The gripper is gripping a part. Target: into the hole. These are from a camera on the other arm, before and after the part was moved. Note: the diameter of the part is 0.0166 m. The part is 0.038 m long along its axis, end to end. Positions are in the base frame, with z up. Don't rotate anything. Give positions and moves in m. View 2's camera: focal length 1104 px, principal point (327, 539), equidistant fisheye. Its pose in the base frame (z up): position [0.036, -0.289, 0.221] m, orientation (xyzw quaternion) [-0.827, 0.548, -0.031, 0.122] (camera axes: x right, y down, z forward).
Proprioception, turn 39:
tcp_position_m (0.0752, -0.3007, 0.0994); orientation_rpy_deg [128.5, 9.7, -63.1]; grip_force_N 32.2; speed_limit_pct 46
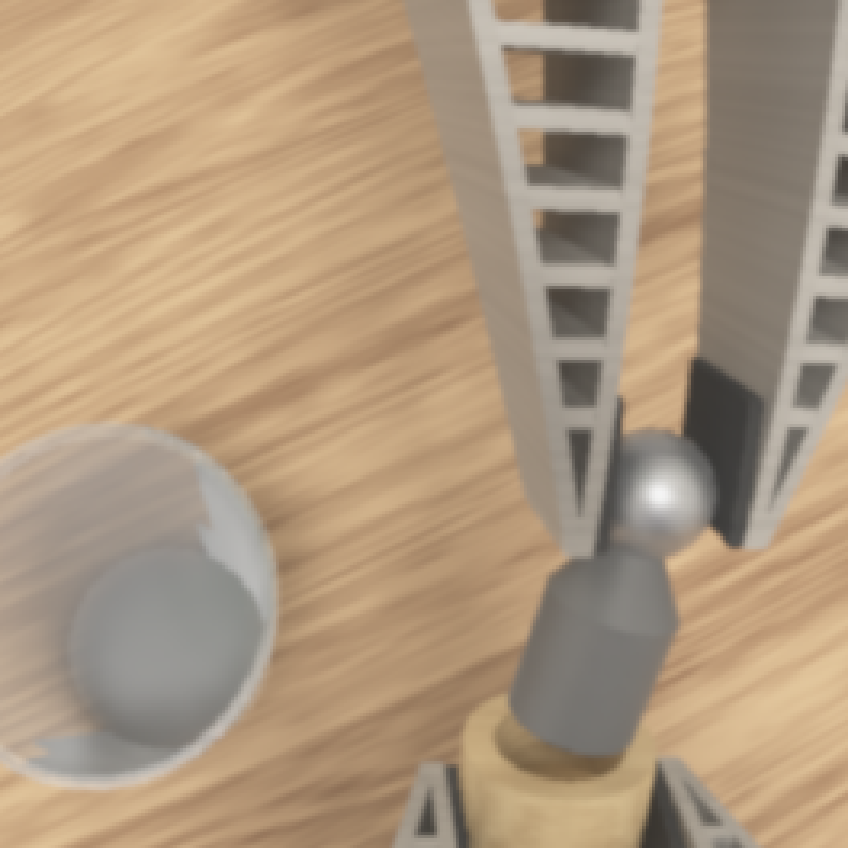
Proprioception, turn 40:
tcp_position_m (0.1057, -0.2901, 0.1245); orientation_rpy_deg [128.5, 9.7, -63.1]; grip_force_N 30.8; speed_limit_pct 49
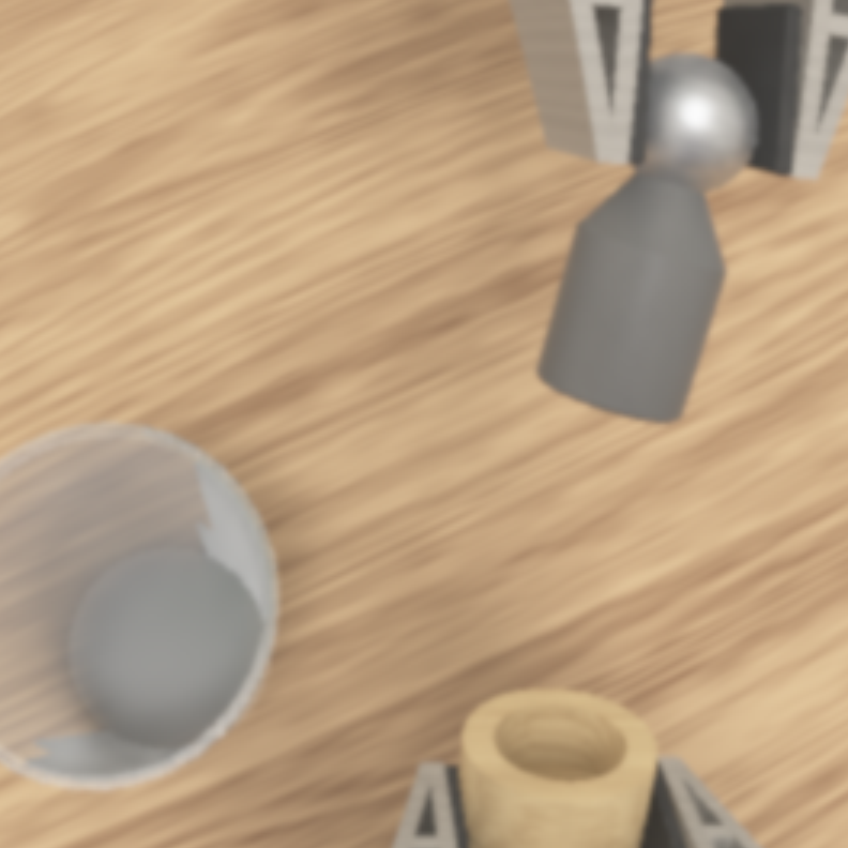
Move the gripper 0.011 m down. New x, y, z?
(0.1057, -0.2901, 0.1135)

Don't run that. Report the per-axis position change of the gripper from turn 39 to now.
(0.0305, 0.0106, 0.0251)
